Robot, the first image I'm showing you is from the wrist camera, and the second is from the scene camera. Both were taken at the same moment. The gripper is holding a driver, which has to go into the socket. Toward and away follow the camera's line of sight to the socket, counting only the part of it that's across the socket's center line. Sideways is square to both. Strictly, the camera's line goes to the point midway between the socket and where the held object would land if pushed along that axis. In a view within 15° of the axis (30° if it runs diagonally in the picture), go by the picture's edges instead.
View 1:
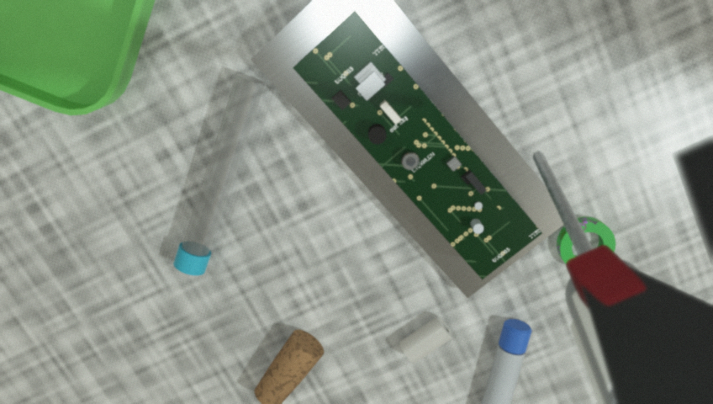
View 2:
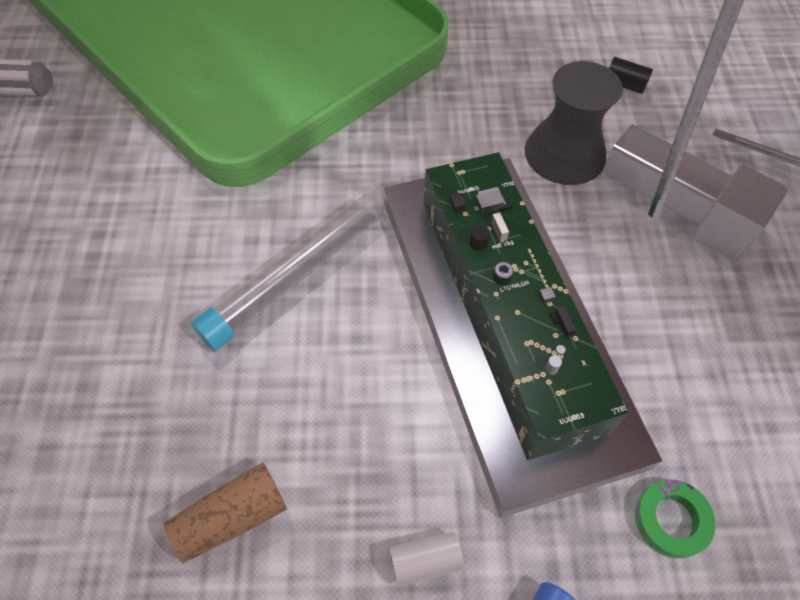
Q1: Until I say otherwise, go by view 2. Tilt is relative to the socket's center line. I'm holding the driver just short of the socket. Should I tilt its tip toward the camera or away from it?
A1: Toward the camera.
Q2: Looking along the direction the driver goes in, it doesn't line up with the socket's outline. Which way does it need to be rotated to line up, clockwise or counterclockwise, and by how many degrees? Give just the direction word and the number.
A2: counterclockwise 15
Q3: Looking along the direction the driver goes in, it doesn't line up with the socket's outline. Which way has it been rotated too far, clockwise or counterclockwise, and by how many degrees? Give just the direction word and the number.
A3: clockwise 15
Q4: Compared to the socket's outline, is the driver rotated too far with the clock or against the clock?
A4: with
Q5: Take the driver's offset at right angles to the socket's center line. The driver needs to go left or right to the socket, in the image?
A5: Left
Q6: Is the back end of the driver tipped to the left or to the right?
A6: left
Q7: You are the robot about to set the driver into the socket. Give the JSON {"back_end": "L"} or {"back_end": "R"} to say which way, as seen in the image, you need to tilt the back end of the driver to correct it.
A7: {"back_end": "R"}
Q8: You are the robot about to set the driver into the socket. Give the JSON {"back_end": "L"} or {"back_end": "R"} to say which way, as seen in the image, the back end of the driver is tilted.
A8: {"back_end": "L"}
